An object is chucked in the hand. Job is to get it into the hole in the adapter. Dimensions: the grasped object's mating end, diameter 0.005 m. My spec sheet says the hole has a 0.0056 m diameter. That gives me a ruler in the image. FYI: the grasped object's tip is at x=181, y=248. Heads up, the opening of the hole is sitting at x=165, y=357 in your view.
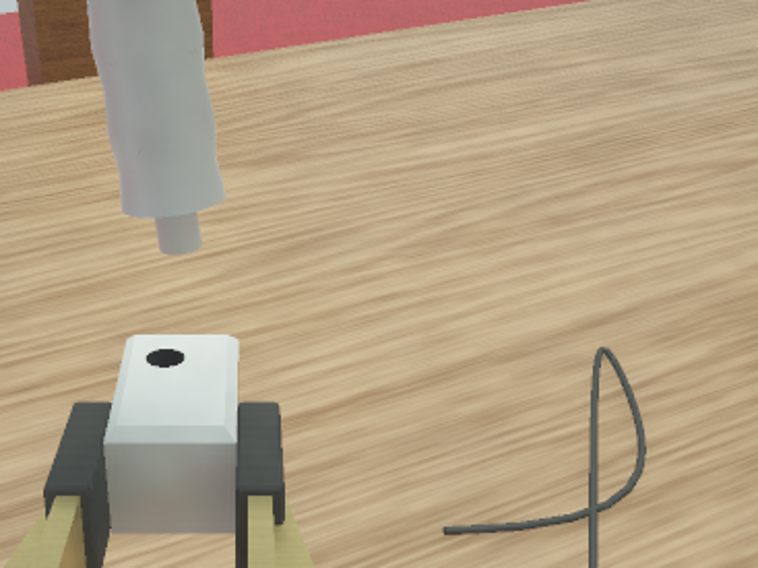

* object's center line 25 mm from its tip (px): x=143, y=14
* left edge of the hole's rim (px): x=145, y=358
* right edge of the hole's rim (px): x=185, y=357
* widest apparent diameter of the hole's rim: 40 px
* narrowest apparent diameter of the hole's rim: 19 px
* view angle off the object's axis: 72°
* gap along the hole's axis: 24 mm
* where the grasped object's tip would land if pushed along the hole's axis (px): x=188, y=430
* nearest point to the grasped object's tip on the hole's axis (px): x=157, y=191
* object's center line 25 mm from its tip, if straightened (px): x=172, y=15
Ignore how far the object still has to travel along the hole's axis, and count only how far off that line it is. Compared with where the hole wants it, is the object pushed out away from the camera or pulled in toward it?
Pulled in
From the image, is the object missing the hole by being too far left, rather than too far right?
No
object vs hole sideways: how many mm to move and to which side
3 mm, left
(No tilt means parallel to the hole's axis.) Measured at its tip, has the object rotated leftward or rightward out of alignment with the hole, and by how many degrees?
Rightward, 7°
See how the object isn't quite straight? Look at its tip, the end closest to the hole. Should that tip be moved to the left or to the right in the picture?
Left
